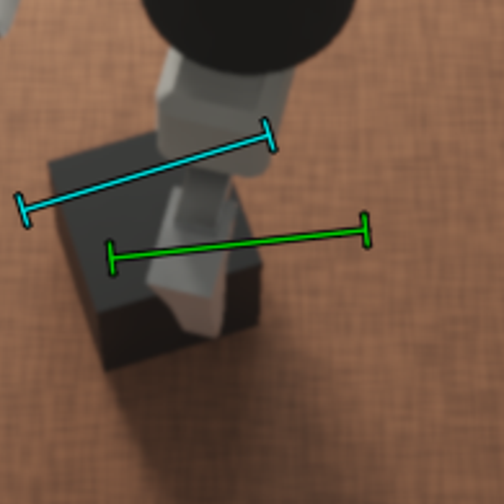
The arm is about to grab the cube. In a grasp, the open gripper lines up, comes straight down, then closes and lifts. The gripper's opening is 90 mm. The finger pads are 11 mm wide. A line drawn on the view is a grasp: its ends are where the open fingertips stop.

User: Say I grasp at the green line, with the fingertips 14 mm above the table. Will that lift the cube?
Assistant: No
